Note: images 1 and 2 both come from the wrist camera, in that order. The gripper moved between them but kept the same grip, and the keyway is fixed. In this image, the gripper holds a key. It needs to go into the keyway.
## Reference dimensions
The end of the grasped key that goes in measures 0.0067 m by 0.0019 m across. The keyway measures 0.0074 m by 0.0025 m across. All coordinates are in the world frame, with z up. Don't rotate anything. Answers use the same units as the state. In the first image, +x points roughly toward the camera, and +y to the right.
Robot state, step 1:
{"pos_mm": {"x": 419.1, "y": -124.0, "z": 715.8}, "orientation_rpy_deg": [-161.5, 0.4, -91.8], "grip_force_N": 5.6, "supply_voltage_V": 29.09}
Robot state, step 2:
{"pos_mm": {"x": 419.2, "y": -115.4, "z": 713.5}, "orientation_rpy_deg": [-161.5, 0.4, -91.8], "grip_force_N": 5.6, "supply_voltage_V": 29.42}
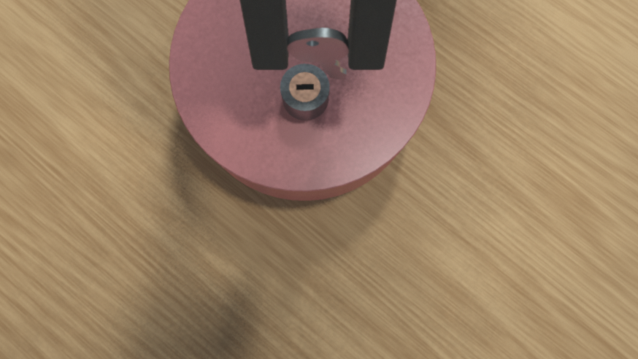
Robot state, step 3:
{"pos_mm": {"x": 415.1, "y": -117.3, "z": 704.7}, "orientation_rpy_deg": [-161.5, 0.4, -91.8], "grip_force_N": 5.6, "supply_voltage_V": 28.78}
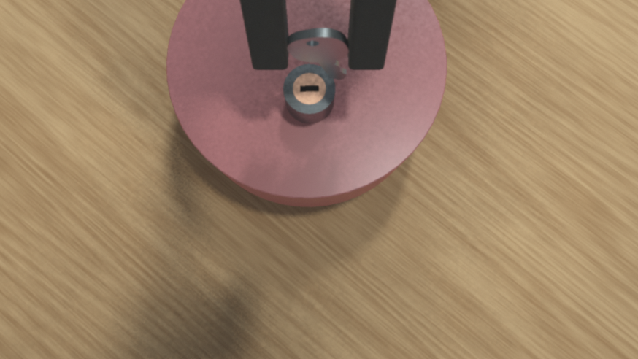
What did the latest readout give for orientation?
[-161.5, 0.4, -91.8]

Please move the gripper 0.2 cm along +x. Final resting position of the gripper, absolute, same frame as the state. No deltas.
{"x": 417.1, "y": -117.3, "z": 704.7}
